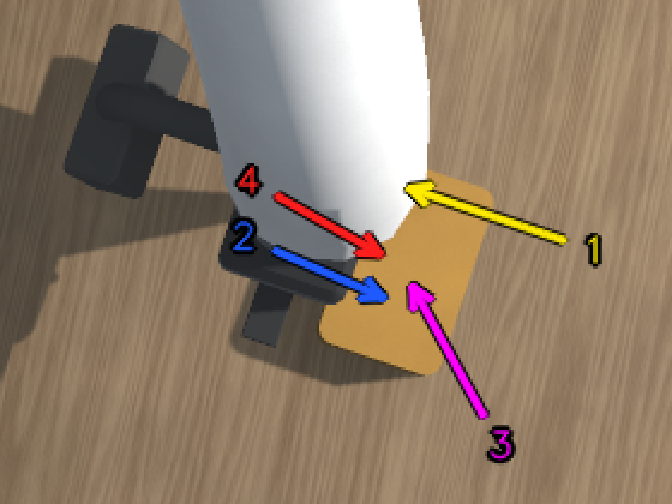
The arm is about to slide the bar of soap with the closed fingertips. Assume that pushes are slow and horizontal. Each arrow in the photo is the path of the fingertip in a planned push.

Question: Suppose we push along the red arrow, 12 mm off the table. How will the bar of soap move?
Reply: It slides along with almost no turn.

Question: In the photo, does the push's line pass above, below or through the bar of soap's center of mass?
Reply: Through it

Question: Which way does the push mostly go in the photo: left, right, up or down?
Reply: right

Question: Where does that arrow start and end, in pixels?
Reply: From [278, 196] to [379, 253]
